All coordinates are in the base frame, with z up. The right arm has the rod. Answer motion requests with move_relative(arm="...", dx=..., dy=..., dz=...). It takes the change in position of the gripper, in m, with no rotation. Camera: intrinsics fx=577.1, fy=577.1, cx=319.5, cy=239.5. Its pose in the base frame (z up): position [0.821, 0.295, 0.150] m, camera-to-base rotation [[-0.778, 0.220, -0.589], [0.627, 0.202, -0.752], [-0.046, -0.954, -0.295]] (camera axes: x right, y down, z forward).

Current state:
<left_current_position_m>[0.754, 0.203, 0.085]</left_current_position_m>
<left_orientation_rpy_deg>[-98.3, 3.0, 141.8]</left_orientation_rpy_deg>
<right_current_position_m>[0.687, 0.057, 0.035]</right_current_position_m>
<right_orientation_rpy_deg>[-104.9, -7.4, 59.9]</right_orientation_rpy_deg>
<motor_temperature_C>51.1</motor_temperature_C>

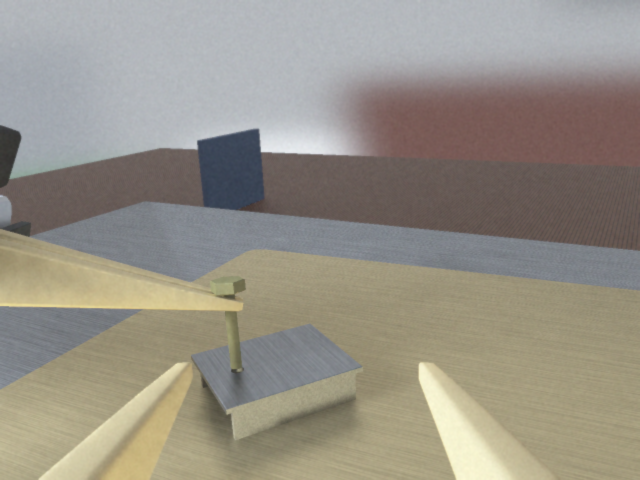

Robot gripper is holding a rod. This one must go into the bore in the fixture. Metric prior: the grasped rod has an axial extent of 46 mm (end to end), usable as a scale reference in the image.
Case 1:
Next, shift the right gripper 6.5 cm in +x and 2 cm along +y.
move_relative(arm="right", dx=0.065, dy=0.020, dz=0.000)

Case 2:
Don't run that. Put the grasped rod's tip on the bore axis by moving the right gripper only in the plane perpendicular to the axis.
move_relative(arm="right", dx=-0.001, dy=-0.001, dz=0.000)
